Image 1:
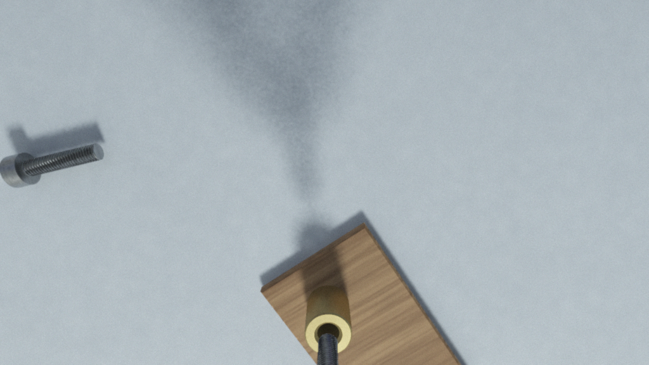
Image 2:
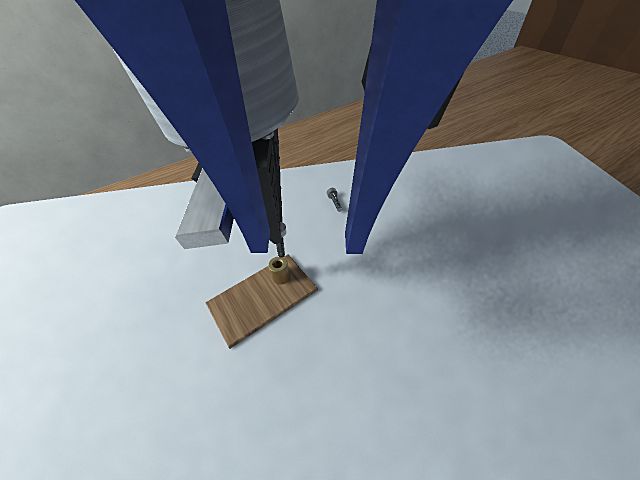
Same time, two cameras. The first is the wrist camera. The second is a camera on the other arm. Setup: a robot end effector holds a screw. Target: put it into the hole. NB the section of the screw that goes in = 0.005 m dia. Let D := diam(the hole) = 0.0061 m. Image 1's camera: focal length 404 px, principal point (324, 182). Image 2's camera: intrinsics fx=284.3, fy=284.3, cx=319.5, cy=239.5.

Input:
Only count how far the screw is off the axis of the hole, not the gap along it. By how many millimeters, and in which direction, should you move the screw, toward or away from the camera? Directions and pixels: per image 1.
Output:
3.8 mm away from the camera

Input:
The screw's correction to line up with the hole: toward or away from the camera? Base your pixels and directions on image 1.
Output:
Away

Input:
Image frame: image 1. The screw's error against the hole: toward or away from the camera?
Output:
Toward

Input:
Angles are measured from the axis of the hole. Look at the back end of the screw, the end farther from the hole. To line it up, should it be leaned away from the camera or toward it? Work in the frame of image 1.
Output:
Away

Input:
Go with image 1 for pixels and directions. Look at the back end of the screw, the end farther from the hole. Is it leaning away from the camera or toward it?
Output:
Toward it
